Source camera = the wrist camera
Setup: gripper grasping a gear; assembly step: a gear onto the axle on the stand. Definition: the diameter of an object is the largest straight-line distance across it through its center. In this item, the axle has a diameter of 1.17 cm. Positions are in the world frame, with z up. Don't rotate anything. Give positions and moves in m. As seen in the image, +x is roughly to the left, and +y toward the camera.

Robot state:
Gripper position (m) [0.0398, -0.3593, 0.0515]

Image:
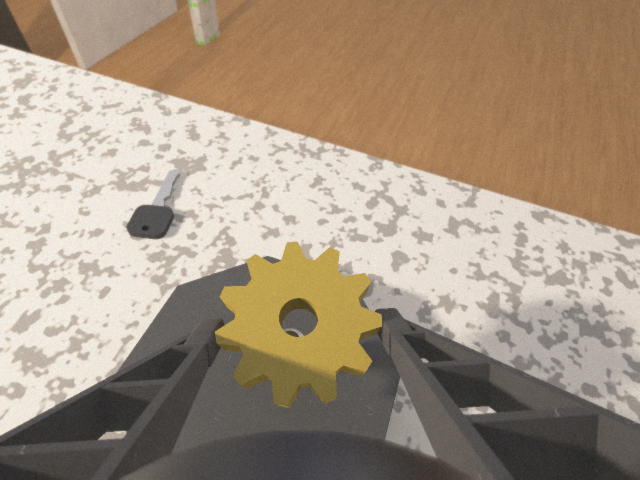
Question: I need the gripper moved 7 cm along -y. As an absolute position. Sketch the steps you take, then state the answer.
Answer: Now at [0.0398, -0.3593, 0.0515]
Move by [0.0000, -0.0700, 0.0000]
x: 0.0398 + 0.0000 = 0.0398
y: -0.3593 - 0.0700 = -0.4293
z: 0.0515 + 0.0000 = 0.0515
Answer: [0.0398, -0.4293, 0.0515]
